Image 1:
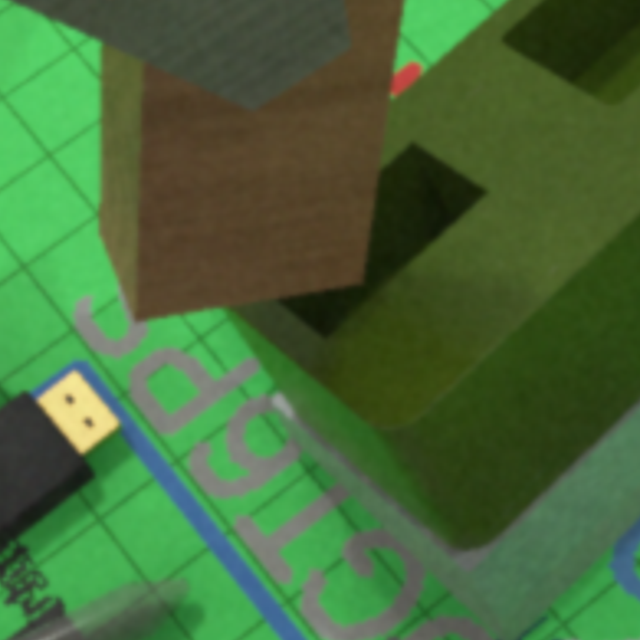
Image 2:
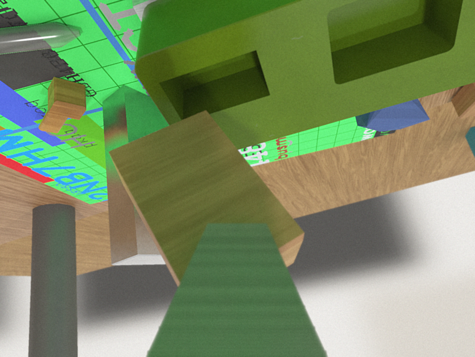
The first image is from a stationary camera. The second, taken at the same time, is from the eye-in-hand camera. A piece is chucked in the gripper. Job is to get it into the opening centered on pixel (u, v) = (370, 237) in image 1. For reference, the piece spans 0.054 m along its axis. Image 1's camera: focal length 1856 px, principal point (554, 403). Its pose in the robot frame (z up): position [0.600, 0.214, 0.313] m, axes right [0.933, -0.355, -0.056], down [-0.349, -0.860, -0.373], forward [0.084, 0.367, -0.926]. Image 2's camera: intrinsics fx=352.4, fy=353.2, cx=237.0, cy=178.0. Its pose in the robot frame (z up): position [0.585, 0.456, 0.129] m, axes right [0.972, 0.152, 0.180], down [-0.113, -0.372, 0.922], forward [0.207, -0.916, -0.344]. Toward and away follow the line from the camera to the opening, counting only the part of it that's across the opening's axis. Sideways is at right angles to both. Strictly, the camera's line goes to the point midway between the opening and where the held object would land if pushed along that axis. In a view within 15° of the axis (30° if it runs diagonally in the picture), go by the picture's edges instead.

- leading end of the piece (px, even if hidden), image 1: (230, 265)
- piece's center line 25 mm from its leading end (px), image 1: (241, 131)
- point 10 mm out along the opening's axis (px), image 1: (347, 196)
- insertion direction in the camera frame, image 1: [0.28, 0.56, 0.78]
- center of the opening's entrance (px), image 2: (216, 89)
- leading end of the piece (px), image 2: (162, 146)
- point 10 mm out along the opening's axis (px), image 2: (217, 107)
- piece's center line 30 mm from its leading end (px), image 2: (206, 212)
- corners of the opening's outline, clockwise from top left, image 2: (158, 82), (256, 49), (270, 95), (182, 122)
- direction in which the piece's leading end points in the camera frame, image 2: [-0.54, -0.70, 0.47]
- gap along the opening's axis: 17.4 mm
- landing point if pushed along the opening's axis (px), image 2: (164, 111)
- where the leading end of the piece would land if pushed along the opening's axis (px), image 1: (278, 335)
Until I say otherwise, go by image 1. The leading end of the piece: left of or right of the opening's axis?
left
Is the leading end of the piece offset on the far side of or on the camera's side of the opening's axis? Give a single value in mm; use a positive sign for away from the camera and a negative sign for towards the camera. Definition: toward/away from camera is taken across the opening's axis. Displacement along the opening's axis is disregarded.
-7.8
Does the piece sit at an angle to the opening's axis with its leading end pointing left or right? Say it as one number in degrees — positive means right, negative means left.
-27
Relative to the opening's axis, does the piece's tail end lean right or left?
right
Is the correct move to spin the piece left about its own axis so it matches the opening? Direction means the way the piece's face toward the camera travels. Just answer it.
no
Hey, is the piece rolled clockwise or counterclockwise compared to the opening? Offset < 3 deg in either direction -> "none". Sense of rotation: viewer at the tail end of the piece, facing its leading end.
clockwise
